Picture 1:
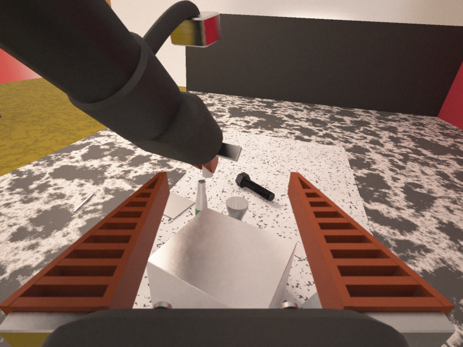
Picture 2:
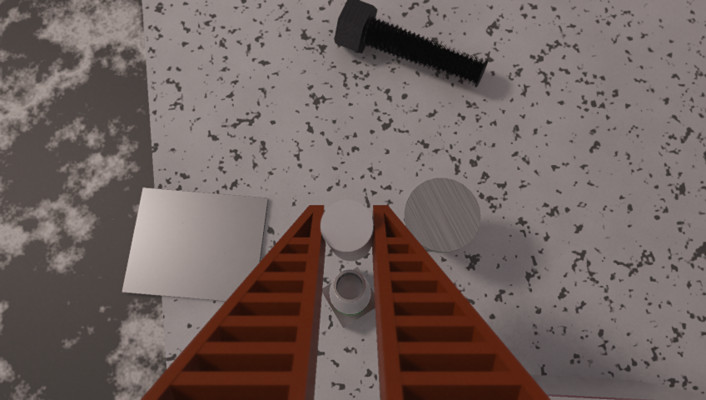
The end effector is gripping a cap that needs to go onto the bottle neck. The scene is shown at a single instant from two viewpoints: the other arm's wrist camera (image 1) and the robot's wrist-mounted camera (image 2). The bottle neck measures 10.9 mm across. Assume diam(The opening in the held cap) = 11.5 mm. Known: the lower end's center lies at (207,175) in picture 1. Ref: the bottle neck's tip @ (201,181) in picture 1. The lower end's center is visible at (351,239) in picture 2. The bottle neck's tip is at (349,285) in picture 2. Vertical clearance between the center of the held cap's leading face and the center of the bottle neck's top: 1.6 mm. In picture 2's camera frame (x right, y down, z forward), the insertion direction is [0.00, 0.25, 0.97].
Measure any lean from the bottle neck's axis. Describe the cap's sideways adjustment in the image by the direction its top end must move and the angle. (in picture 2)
Right, 2°

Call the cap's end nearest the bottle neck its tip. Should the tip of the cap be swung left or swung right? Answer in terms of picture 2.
It should be swung left.

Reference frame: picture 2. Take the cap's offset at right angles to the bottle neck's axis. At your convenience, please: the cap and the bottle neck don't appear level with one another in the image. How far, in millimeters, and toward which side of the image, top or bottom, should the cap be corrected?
Toward the bottom, 15.2 mm

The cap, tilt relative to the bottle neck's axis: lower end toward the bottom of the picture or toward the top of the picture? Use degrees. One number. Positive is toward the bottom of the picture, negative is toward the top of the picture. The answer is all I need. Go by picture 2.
-2

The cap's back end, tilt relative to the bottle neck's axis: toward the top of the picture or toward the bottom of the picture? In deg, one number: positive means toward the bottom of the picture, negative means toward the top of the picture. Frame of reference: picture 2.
2
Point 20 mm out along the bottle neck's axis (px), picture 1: (201,167)
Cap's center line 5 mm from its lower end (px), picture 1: (207,172)
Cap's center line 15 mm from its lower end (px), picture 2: (349,233)
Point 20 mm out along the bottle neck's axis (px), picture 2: (349,280)
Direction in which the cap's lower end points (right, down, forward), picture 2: [0.04, 0.21, 0.98]
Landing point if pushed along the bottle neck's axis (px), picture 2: (351,240)
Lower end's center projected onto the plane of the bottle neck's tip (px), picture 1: (207,176)
